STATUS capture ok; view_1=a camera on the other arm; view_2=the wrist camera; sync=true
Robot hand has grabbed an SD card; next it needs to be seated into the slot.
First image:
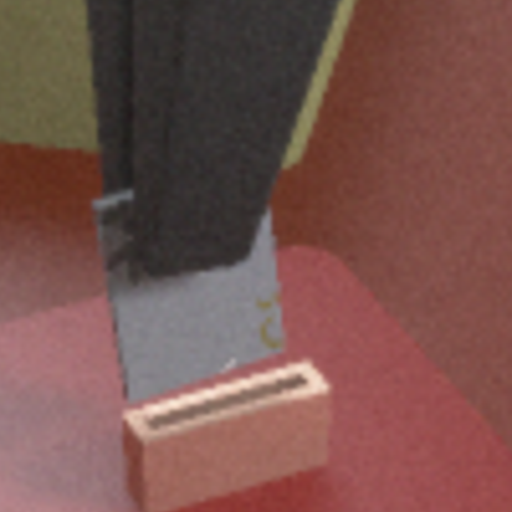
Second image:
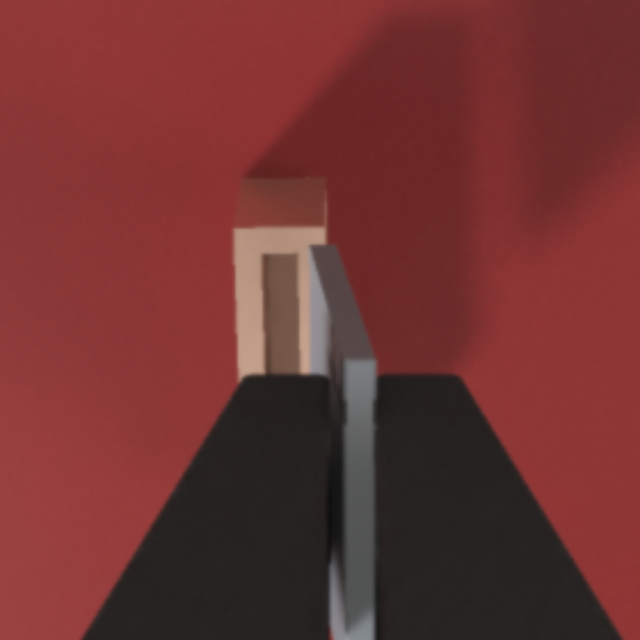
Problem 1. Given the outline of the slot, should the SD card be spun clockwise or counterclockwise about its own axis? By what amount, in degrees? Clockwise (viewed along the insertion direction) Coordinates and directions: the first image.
1 degree counterclockwise
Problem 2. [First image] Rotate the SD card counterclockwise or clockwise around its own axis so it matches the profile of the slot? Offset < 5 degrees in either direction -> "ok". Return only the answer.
ok
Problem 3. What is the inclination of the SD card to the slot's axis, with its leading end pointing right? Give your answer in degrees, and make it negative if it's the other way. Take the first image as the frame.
+6
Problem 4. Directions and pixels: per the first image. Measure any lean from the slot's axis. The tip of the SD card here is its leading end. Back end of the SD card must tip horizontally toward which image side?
Right
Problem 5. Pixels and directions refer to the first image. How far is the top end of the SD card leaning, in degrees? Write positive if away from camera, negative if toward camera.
+3°
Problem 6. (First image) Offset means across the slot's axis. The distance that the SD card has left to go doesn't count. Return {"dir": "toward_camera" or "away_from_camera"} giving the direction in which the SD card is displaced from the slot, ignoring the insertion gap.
{"dir": "away_from_camera"}
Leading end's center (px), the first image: [205, 374]
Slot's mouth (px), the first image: [227, 401]
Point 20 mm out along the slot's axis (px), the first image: [228, 285]
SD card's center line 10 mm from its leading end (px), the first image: [197, 315]
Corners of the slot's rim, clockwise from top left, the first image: [142, 418], [301, 373], [310, 384], [151, 430]
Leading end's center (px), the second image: [323, 389]
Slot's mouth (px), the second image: [283, 397]
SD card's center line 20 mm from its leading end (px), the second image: [344, 473]
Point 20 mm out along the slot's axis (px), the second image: [275, 500]
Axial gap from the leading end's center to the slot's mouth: 3 mm
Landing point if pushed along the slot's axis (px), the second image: [323, 375]
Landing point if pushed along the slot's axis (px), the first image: [205, 391]
